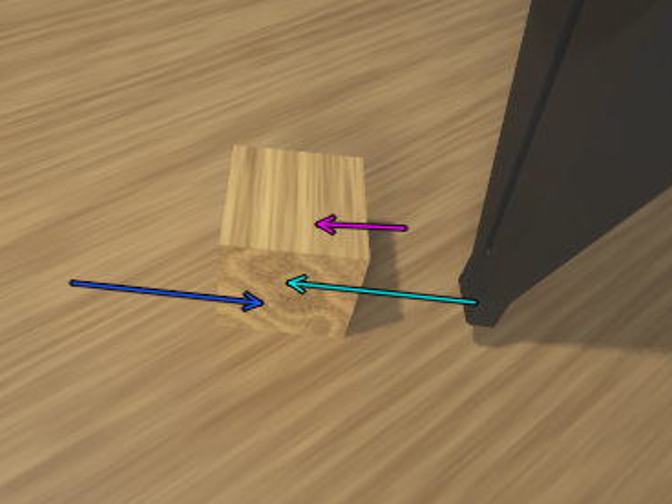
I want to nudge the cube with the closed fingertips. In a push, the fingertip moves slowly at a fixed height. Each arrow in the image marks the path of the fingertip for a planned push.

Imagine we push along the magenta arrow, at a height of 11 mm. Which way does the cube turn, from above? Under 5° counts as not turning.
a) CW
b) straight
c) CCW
c
